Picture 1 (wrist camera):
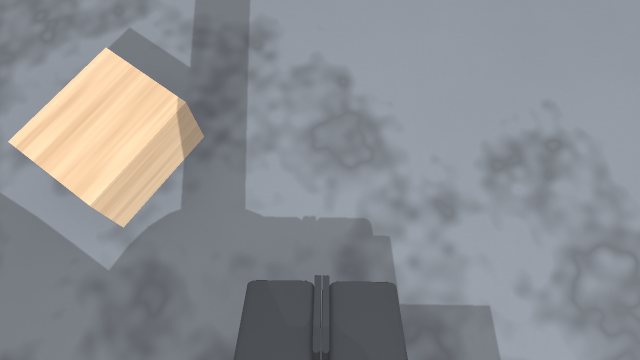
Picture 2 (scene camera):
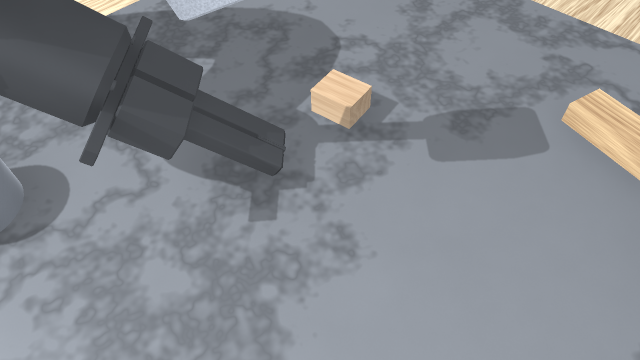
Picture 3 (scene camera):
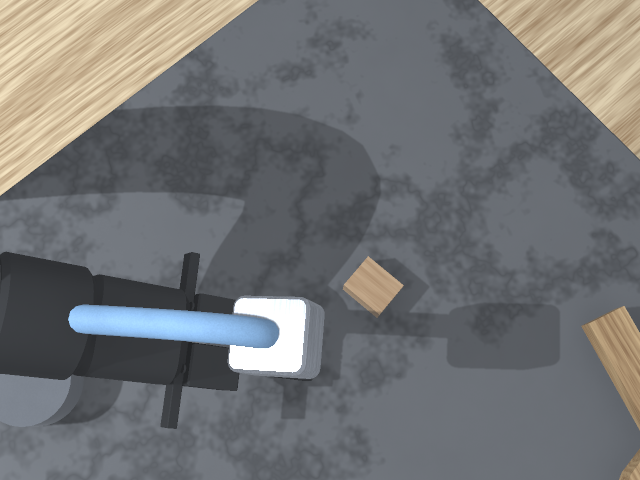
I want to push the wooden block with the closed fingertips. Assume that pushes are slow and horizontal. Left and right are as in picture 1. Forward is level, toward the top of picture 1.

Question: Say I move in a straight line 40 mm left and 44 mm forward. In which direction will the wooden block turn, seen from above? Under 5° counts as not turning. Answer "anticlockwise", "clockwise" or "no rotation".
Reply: anticlockwise

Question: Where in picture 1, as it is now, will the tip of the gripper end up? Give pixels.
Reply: (149, 100)
